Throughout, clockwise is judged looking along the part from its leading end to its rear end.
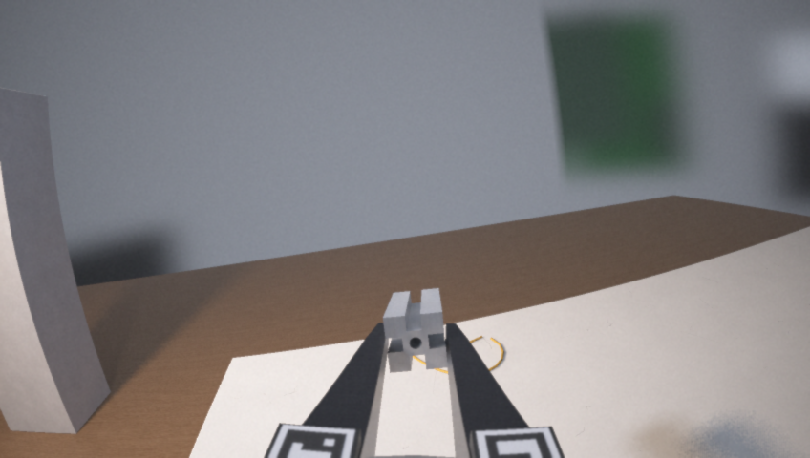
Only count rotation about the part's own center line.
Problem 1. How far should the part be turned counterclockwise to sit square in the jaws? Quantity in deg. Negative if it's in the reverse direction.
7
